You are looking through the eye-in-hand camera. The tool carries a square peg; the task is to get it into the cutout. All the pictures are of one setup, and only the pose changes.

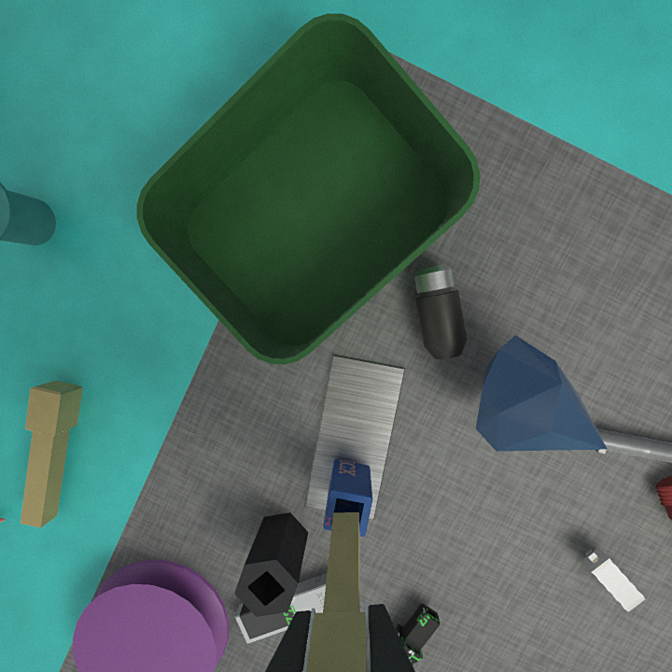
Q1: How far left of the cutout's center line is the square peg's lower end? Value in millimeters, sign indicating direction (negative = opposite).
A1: +0.4
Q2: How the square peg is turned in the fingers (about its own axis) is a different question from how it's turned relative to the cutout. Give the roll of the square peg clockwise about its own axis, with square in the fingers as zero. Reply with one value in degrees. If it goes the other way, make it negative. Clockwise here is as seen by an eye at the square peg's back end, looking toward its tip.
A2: +4
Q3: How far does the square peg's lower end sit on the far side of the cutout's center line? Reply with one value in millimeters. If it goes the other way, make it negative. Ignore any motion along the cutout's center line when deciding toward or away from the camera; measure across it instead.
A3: +3.1
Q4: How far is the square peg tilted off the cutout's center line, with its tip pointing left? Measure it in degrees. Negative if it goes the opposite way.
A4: 0
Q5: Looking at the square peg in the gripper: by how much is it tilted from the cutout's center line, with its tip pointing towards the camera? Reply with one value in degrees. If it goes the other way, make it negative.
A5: +3
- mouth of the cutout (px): (347, 513)

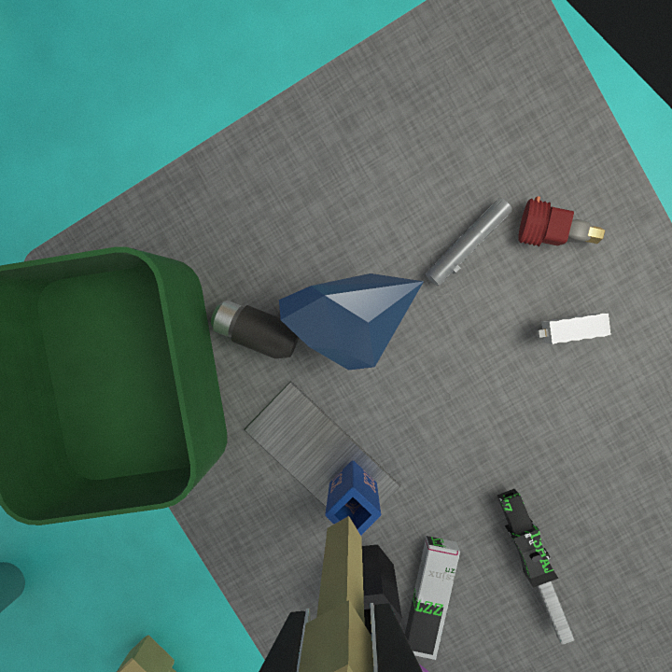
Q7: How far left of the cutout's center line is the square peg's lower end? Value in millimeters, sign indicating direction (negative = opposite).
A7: +4.0
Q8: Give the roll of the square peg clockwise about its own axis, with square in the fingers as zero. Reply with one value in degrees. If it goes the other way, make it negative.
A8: -24
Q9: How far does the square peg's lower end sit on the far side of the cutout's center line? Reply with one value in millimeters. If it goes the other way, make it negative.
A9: +2.3
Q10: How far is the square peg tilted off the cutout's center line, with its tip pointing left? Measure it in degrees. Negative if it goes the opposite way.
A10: 0
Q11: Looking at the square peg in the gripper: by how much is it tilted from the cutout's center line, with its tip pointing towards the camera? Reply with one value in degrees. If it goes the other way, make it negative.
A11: 0
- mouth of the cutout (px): (353, 515)

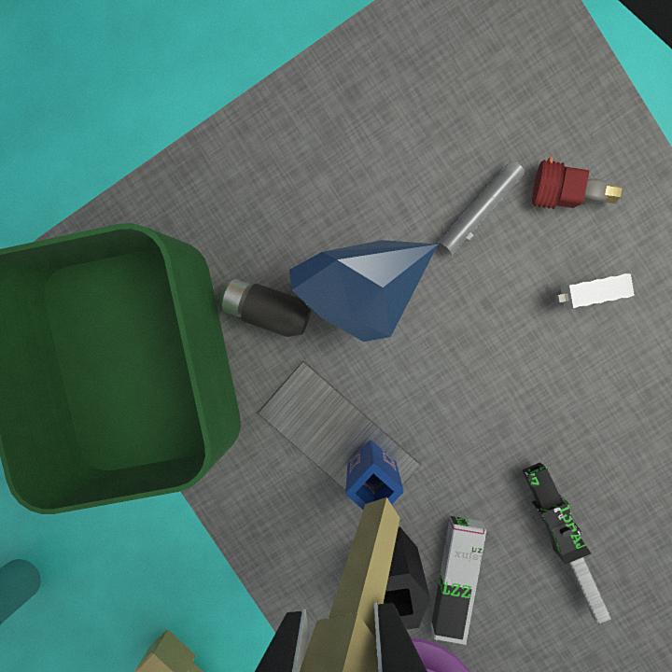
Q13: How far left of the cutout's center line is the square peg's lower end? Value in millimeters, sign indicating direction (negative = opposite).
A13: -2.7
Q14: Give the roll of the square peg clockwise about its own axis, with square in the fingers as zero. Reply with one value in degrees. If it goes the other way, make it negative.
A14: -26
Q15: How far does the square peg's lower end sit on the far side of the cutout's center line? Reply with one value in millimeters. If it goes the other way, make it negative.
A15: +4.7
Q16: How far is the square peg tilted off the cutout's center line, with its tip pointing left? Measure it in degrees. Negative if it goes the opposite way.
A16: -16
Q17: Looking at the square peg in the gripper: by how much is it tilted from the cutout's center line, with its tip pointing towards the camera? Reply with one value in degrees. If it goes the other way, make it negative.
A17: +14
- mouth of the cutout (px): (374, 492)

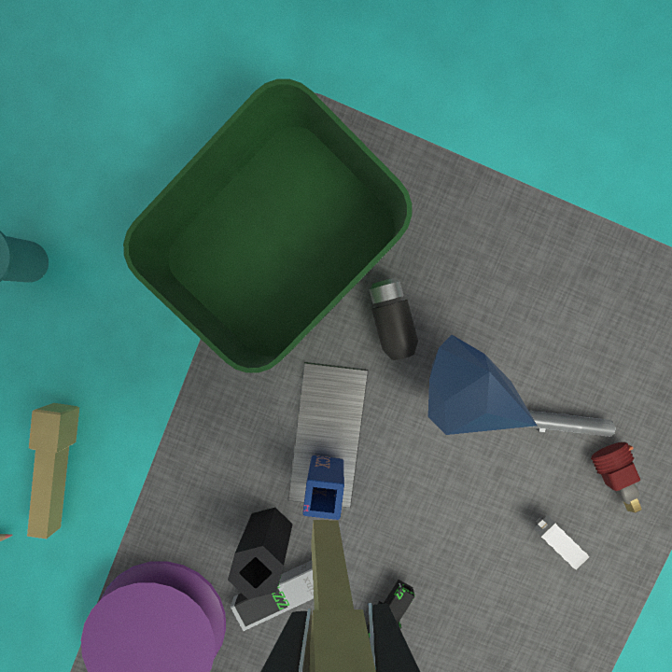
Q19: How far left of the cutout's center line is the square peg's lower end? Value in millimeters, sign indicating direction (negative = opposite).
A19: -1.9
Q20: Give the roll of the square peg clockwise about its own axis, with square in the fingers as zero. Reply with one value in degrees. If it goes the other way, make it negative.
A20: +12
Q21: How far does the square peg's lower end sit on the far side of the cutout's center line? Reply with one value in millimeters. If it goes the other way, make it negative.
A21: +0.2
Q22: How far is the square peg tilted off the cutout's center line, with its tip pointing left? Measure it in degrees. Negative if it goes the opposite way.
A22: +6
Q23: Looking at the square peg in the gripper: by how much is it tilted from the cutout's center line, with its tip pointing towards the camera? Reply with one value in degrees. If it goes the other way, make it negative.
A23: 0
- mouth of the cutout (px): (323, 500)

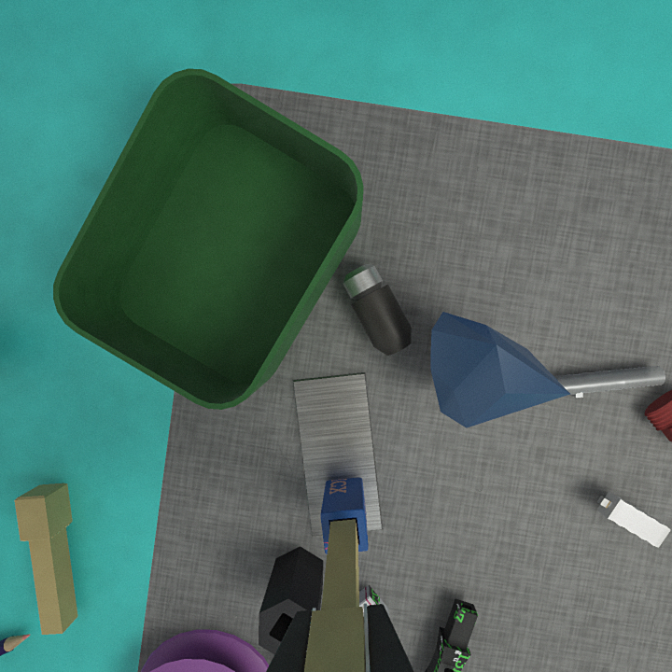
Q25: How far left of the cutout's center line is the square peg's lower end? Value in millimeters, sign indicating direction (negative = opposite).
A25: 0.0
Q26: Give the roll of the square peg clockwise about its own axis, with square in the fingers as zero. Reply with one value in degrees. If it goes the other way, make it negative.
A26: 0
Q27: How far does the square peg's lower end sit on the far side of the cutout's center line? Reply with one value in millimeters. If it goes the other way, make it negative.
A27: 0.0
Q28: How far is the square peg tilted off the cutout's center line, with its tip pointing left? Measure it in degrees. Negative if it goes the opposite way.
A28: 0
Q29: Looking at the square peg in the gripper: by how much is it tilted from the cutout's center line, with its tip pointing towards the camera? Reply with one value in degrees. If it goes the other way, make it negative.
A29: 0
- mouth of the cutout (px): (344, 532)

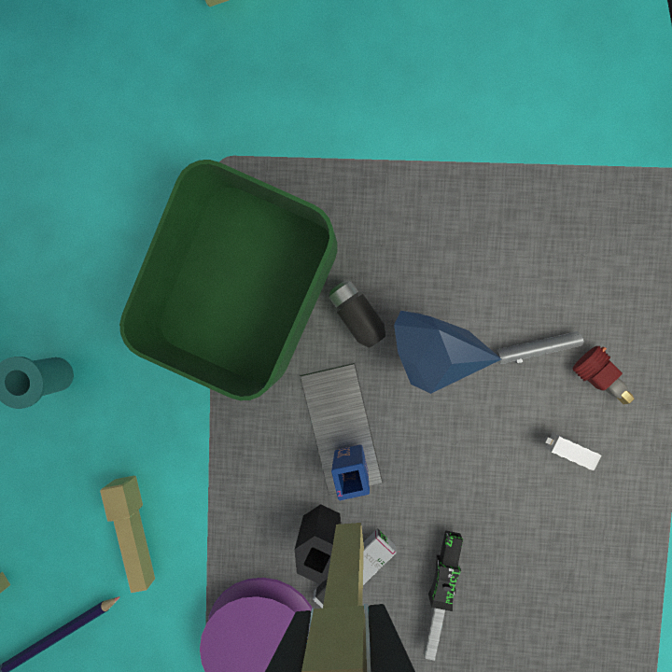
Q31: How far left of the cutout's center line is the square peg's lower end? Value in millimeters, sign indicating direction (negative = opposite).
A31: -0.6
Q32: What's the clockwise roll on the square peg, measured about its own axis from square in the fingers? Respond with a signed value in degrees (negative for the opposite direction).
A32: 0
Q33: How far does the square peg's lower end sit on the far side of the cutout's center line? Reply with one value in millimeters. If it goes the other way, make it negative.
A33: -2.6
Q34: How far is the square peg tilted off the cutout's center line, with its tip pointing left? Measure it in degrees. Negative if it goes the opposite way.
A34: -2
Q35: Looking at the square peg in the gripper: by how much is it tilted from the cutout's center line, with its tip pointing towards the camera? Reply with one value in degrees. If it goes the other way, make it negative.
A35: -1
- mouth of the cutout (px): (350, 482)

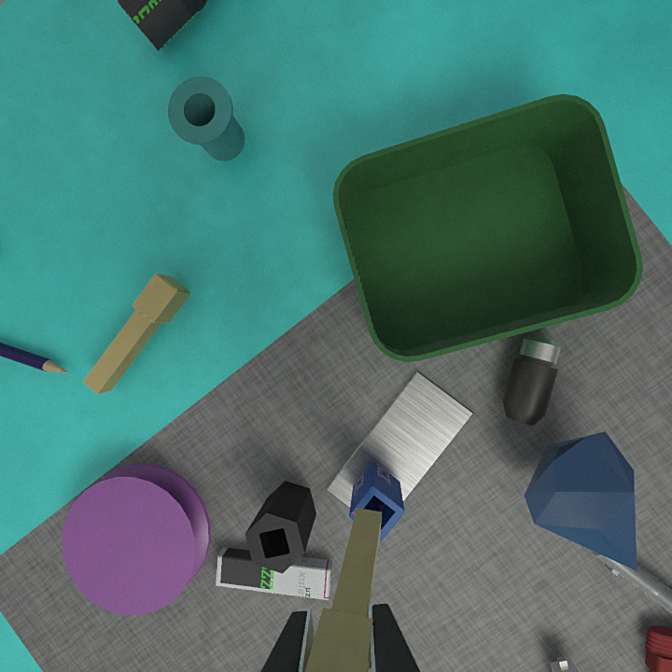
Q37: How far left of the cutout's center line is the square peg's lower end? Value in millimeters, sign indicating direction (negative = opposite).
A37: +3.8
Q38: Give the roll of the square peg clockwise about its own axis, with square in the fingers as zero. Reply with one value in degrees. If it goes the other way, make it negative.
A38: +10
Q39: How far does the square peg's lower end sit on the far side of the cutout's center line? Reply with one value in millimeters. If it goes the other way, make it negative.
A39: -3.0
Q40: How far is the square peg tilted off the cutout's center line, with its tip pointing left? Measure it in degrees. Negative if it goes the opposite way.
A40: -6
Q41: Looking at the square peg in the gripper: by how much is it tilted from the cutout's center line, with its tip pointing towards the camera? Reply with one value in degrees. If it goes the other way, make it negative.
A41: +10
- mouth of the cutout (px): (376, 513)
